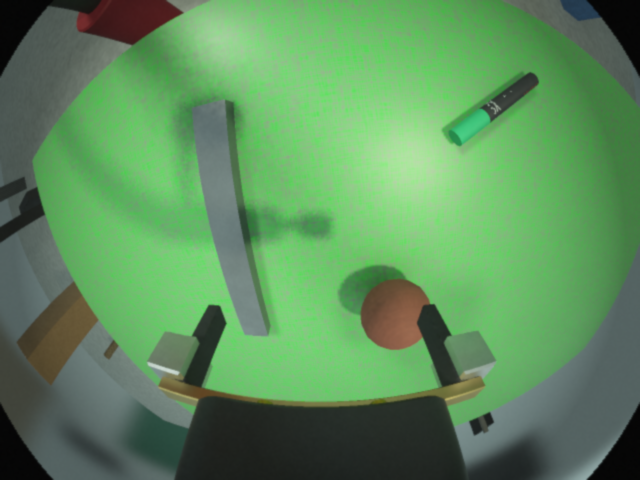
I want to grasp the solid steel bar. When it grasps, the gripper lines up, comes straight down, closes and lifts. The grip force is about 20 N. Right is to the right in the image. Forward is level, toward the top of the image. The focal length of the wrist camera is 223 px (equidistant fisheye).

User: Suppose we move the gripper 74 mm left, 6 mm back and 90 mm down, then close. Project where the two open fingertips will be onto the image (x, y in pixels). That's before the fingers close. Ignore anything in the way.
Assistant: [190, 243] and [292, 243]

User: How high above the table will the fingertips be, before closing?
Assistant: 12 mm

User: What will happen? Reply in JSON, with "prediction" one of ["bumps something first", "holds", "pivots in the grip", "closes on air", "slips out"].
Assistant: {"prediction": "holds"}

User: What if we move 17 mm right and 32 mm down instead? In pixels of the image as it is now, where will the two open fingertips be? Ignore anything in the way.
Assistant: [267, 279] and [425, 277]

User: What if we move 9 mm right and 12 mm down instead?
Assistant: [247, 299] and [426, 297]

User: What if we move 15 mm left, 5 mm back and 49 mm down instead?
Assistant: [230, 269] and [372, 270]

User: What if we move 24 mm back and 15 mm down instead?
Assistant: [241, 324] and [401, 324]
